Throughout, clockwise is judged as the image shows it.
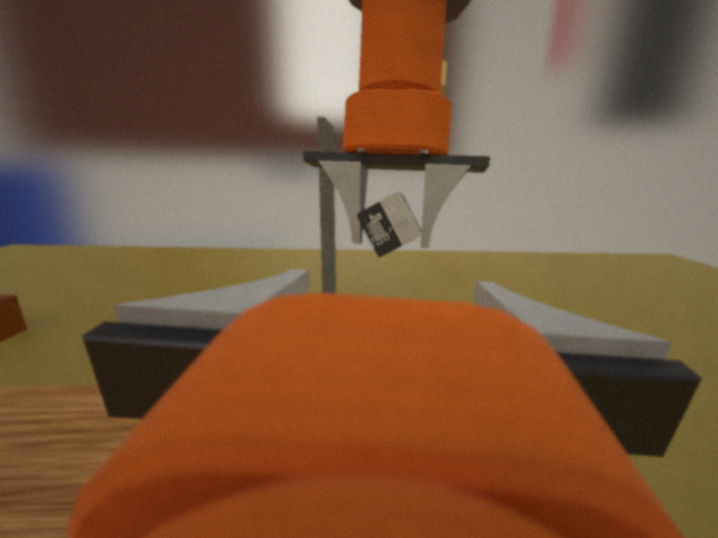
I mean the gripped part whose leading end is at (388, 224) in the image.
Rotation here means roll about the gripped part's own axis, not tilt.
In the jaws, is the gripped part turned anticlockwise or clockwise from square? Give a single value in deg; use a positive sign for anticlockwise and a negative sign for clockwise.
31
